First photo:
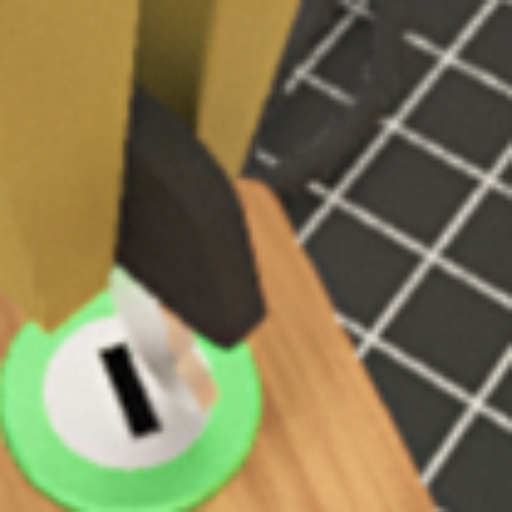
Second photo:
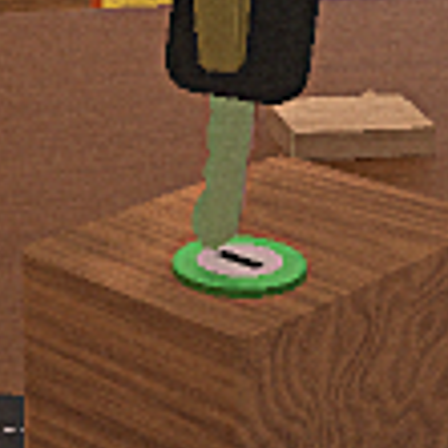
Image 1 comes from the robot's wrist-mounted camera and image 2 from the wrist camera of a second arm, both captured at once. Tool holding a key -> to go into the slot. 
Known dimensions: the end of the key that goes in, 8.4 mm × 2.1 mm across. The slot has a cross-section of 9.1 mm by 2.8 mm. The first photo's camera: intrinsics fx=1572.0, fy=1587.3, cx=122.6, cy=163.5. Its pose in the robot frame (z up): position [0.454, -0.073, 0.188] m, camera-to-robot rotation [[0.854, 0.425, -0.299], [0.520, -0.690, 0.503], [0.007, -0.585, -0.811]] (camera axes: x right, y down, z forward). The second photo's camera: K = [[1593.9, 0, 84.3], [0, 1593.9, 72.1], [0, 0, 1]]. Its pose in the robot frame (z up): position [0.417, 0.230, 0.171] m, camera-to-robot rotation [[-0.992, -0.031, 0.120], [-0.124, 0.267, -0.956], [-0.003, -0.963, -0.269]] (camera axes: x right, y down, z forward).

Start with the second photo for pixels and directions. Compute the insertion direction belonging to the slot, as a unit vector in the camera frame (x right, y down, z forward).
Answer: [0.00, 0.96, 0.27]
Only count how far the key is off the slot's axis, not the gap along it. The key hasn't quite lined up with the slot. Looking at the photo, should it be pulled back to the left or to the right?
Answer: It should be pulled back to the right.
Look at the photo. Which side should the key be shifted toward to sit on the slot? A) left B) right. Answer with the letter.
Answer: B
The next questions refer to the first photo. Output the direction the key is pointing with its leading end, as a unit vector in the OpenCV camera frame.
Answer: [0.17, 0.50, 0.85]
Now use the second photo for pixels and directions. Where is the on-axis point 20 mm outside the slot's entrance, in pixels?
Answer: [242, 145]
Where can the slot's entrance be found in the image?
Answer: [239, 259]
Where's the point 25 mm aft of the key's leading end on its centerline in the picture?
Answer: [231, 99]
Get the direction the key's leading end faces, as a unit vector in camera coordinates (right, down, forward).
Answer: [-0.13, 0.99, 0.11]
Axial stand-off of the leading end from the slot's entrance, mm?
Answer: 2.4 mm
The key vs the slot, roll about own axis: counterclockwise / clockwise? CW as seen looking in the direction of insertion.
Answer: counterclockwise
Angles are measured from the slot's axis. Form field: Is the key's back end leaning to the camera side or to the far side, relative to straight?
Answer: The back end leans 10° to the far side.
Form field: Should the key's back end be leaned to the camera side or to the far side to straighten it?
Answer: The back end should be leaned 10° to the camera side.
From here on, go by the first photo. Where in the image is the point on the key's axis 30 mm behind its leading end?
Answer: [122, 221]
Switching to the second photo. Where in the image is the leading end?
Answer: [211, 247]
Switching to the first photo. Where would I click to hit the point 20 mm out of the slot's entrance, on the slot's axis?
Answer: [132, 262]
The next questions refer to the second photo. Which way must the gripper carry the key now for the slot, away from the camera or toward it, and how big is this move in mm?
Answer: Away from the camera, 0.9 mm.
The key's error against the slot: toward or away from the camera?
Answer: Toward
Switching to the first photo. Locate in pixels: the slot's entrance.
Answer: [129, 389]
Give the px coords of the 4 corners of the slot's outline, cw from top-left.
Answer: [95, 350], [126, 340], [164, 431], [132, 441]
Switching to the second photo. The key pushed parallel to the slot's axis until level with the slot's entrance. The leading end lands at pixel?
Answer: [210, 261]
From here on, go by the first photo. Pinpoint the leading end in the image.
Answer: [184, 393]
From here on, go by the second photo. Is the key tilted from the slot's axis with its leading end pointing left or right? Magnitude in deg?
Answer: left, 6 degrees
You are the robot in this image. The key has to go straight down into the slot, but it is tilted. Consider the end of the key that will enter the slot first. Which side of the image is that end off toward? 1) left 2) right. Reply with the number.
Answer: 1
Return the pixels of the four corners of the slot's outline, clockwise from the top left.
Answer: [213, 254], [224, 250], [266, 265], [255, 269]
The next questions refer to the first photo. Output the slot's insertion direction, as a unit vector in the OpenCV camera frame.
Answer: [-0.01, 0.59, 0.81]
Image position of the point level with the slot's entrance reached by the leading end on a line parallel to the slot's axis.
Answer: [183, 406]
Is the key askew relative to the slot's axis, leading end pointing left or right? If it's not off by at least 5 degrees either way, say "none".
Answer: right
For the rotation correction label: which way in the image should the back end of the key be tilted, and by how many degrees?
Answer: Right, 10°
